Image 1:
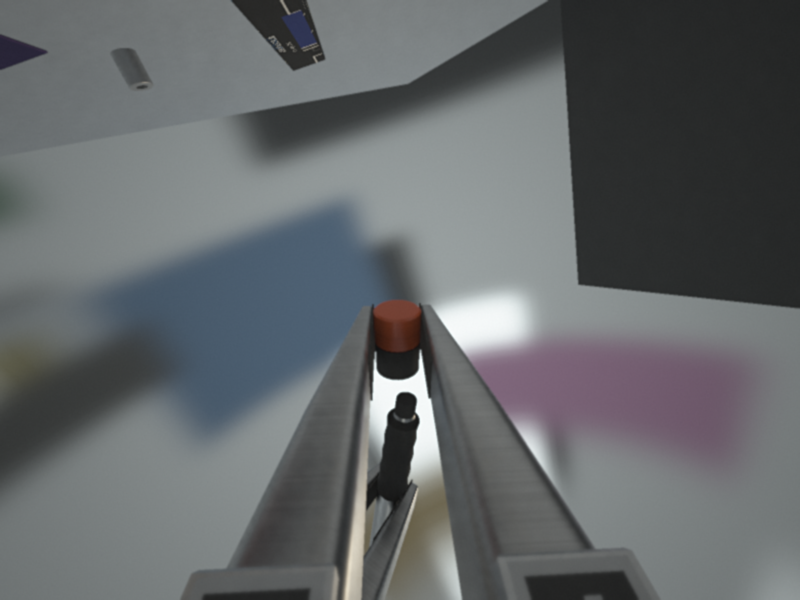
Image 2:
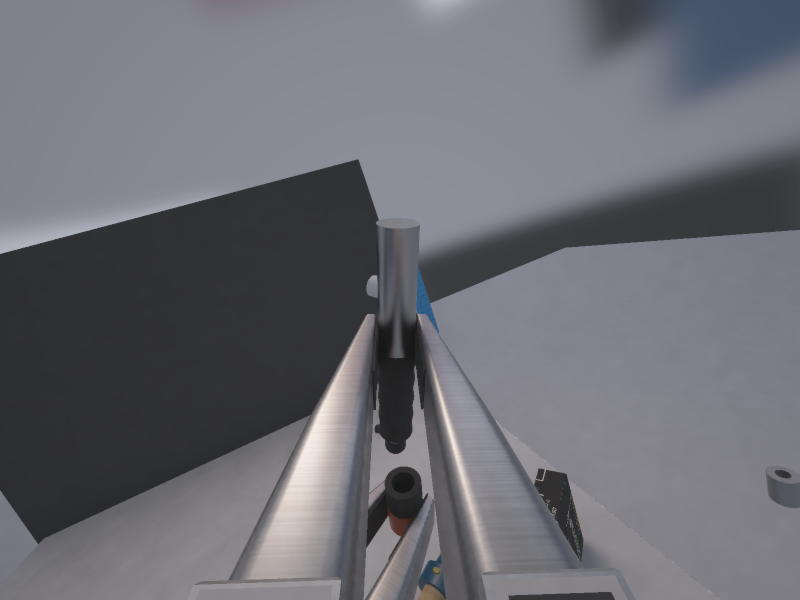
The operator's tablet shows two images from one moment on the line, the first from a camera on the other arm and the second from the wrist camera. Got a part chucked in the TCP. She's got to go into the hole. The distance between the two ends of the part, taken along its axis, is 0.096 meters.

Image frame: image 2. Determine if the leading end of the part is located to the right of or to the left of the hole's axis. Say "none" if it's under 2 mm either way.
none
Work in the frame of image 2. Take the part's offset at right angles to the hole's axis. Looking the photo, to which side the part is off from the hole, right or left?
Left
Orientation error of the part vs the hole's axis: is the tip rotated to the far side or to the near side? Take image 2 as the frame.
far side
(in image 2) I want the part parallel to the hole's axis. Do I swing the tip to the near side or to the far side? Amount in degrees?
7 degrees to the near side
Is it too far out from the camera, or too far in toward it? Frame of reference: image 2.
Too far out from the camera, 3.9 mm.
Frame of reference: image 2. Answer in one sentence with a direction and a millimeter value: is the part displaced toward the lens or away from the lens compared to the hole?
It is displaced 3.9 mm away from the lens.
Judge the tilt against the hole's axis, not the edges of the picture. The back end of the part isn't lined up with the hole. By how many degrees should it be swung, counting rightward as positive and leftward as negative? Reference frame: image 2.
-5°
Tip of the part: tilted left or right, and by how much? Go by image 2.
Left by 5°
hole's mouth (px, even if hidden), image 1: (397, 366)
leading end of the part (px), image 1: (406, 398)
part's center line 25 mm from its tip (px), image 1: (398, 444)
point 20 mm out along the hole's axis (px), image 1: (398, 407)
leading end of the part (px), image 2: (395, 445)
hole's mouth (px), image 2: (402, 482)
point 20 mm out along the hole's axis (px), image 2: (399, 447)
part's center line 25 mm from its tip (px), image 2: (396, 402)
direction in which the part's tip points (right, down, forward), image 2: [-0.01, 0.89, 0.46]
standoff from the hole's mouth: 17.4 mm
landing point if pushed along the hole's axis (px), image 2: (398, 474)
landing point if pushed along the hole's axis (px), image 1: (407, 362)
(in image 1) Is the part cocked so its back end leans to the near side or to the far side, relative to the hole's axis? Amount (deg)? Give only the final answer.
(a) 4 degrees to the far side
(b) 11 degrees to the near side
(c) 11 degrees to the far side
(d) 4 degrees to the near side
d
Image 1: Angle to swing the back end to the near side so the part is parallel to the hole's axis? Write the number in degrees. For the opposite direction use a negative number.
-4
